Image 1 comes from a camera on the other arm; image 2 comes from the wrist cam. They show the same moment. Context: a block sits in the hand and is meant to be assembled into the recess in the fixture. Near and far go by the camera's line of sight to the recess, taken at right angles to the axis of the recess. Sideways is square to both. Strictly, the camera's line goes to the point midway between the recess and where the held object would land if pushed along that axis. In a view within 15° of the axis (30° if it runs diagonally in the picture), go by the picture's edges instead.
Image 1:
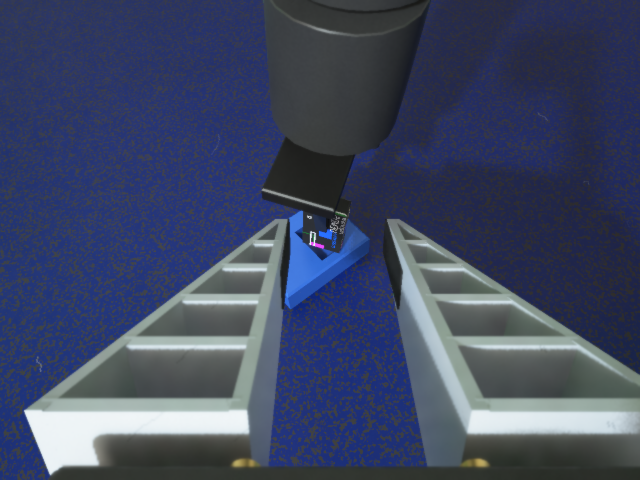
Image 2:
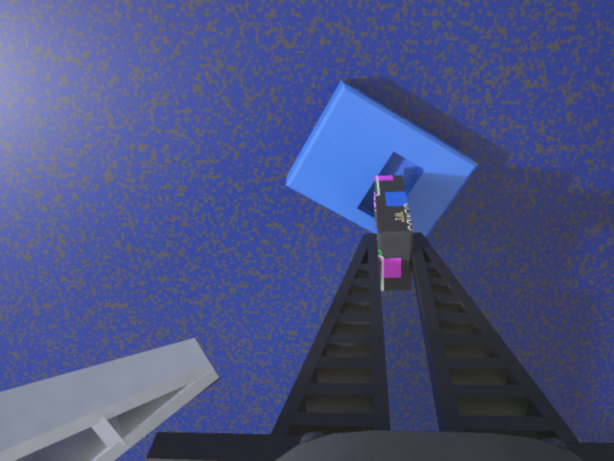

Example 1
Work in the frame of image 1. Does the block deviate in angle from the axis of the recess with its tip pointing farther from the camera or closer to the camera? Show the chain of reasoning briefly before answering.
If it were straight, the block would be seen about 34° from end-on
It's seen about 27° from end-on
Its rear end leans 34 - 27 = 7° closer to the camera, so its tip points farther from the camera
Final answer: Farther
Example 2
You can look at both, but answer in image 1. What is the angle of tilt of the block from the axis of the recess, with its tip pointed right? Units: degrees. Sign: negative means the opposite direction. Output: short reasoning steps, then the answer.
Tip at [323, 241]
10 mm back along its center line: [324, 232]
If it were straight, that would be at [322, 230]
The difference has a component of 1.6 px right
At about 1.86 px/mm, that's 1.6 / 1.86 = 0.9 mm
Its rear end leans asin(0.9 / 10) = 5° that way, so its tip points left
Final answer: -5
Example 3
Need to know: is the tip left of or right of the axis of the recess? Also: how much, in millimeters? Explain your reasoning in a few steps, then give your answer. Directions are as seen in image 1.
Tip at [323, 241], recess at [317, 239]
Gap along the axis ≈ 1.8 mm
Pushed straight in, it lands at [323, 242]
Its miss has a component of 5.5 px right
Scale that way ≈ 1.78 px/mm
Offset = 5.5 / 1.78 = 3.1 mm
Final answer: 3.1 mm right
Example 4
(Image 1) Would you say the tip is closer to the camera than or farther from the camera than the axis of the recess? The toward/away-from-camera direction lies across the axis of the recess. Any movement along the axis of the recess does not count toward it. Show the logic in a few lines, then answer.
Image 1: tip at [323, 241], recess at [317, 239]
Image 2: tip at [387, 201], recess at [390, 189]
Let g be the gap along the axis, d the offset away from image 1's camera, and s the offset to the right in image 1
s ≈ 3.1 mm
In image 1 it looks -1.1 mm out along the axis: 0.56 g + 0.83 d - 0.01 s = -1.1
In image 2 it looks -2.7 mm across the axis (right is positive): 1.0 d - 0.05 s = -2.7
Solving: g = 1.9 mm, d = -2.5 mm
Final answer: Closer
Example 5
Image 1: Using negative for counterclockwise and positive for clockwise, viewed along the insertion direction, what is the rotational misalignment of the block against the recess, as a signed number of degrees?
-34°
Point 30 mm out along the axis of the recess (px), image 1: [314, 206]
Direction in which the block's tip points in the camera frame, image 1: [-0.04, 0.45, 0.89]
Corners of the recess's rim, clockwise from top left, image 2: [393, 151], [425, 169], [387, 225], [356, 208]
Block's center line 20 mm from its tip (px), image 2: [391, 227]
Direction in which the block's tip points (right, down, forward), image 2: [0.09, -0.50, 0.86]
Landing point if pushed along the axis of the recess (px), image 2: [387, 199]
